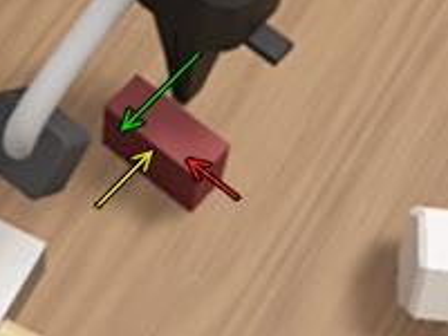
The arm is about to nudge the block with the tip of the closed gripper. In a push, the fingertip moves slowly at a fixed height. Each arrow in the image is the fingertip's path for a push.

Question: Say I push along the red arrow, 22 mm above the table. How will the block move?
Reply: It slides along with almost no turn.
